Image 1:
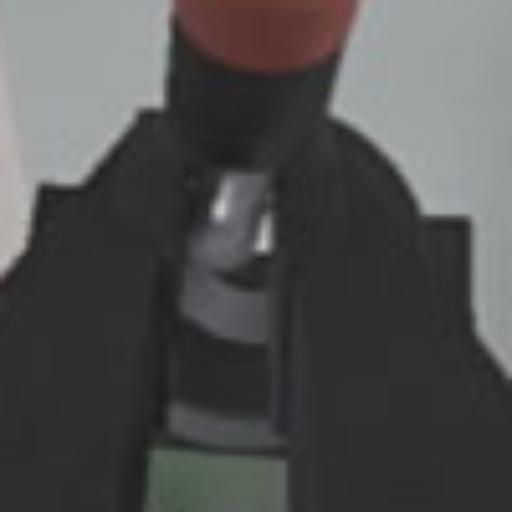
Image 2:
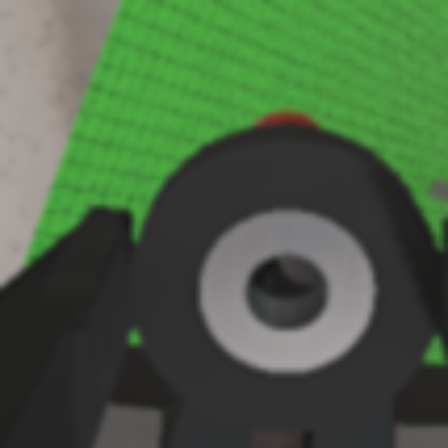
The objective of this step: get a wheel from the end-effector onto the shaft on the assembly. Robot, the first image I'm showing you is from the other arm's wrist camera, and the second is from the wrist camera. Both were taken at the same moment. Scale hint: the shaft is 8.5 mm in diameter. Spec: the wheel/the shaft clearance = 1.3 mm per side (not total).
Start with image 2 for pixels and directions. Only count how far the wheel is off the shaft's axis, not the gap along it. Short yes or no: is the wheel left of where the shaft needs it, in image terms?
Yes
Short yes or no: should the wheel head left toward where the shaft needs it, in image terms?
No
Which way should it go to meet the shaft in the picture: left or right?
Right
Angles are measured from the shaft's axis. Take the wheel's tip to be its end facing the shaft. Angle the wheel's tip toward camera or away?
toward
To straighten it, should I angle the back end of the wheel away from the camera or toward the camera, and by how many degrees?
Away from the camera, 3 degrees
